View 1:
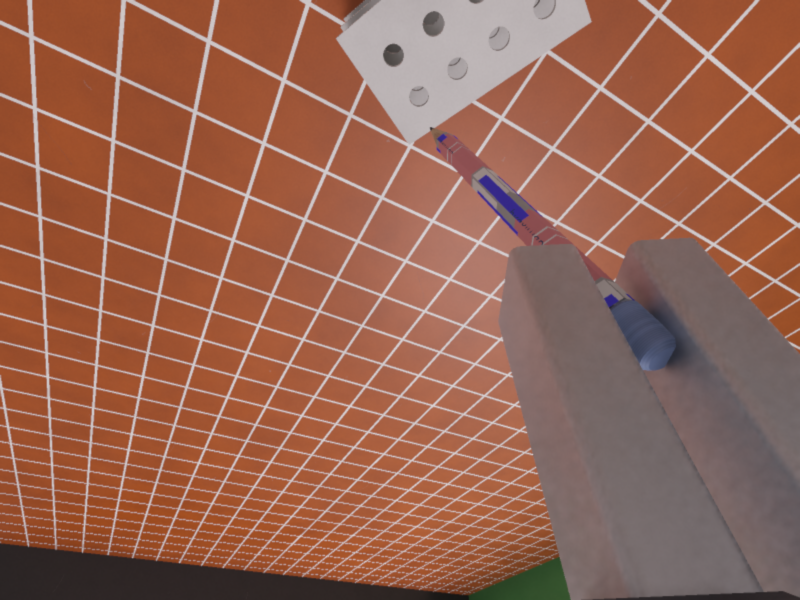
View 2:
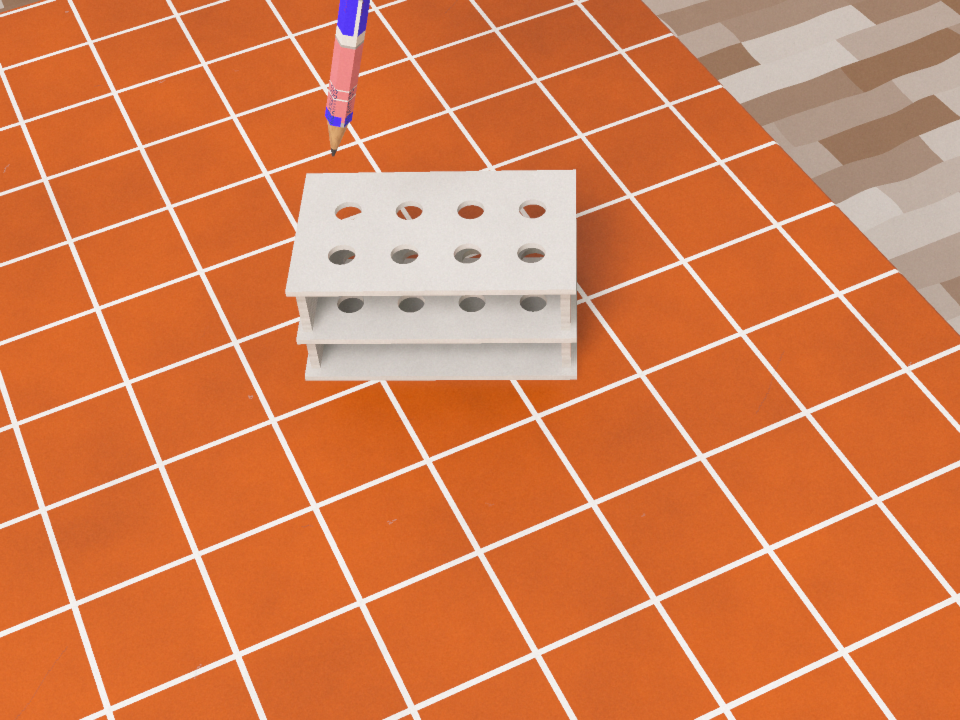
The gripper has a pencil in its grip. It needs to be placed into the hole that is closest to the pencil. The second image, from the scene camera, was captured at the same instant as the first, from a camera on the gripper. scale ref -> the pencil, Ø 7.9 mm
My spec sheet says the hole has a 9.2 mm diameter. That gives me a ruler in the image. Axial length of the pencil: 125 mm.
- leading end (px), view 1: (430, 127)
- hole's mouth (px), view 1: (418, 96)
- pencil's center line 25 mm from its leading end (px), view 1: (454, 151)
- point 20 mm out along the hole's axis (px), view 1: (421, 111)
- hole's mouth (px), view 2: (341, 254)
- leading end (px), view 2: (333, 155)
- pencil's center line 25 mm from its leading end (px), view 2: (341, 98)
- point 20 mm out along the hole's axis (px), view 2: (333, 209)
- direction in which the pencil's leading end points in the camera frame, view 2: [-0.18, 0.55, 0.82]
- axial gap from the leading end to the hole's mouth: 42.2 mm
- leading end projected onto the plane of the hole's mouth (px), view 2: (350, 254)
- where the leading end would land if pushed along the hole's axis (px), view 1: (423, 92)

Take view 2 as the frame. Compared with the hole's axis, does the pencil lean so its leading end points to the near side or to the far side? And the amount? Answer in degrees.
far side, 9°

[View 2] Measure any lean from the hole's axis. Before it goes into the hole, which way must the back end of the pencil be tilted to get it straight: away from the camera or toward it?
The back end must be tilted 9° away from the camera.

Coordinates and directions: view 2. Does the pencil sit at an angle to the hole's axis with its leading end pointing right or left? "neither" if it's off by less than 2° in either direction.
left

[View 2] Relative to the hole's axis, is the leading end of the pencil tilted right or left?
left

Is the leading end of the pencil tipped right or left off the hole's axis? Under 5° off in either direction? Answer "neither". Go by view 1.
left

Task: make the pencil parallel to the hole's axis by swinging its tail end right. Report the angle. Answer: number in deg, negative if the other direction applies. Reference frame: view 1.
-15
